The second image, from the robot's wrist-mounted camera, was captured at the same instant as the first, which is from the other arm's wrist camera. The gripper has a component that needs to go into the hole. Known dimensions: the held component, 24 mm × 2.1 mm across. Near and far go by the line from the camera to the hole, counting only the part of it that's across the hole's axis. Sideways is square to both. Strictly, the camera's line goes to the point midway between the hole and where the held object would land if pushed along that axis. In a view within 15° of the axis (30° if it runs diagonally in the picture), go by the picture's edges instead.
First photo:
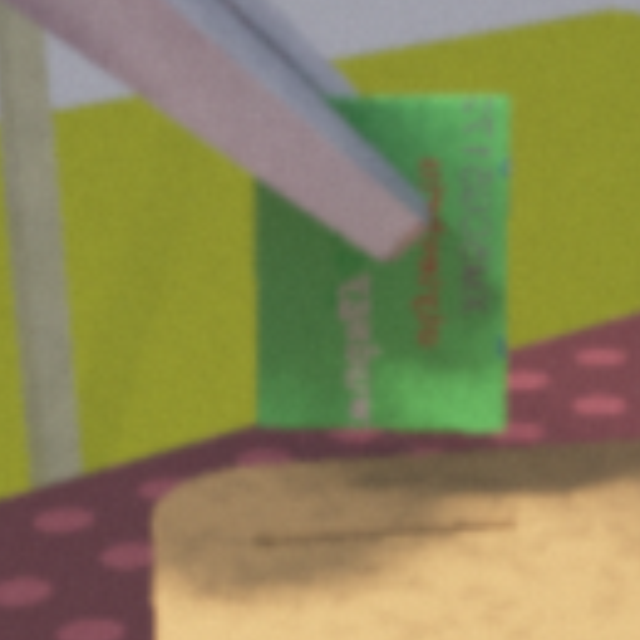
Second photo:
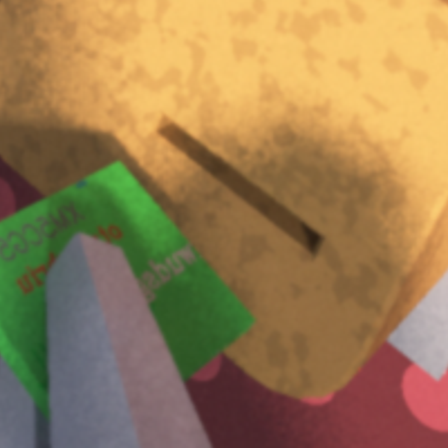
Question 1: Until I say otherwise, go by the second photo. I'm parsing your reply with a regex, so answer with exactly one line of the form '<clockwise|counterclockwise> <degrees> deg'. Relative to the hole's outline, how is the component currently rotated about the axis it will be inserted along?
clockwise 11 deg
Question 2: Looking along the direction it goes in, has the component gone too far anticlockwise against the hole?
No
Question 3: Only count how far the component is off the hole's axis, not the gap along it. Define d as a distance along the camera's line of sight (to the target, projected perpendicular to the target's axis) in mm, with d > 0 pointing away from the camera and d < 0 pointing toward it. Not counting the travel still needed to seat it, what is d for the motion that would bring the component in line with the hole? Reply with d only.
-5
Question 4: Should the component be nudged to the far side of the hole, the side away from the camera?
No
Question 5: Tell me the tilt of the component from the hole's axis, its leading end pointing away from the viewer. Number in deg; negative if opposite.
-4
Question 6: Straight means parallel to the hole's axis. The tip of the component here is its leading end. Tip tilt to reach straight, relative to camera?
4° away from the camera.
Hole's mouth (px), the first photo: (390, 529)
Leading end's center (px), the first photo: (380, 426)
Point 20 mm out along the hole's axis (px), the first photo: (383, 329)
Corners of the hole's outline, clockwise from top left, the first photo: (261, 533), (515, 515), (519, 525), (263, 543)
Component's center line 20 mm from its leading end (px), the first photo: (380, 223)
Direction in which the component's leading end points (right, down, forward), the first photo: [0.01, 0.97, 0.25]
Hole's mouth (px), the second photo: (231, 182)
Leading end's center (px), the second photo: (181, 242)
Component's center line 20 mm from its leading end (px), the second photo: (80, 306)
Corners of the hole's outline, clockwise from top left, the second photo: (160, 115), (318, 237), (310, 255), (152, 132)
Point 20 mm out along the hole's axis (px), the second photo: (149, 234)
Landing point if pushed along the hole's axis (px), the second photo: (214, 220)
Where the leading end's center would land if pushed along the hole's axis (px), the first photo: (383, 507)
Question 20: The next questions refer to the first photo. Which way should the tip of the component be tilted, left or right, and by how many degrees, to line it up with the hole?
Right, 2 degrees
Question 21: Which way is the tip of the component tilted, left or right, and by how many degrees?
Left, 2 degrees
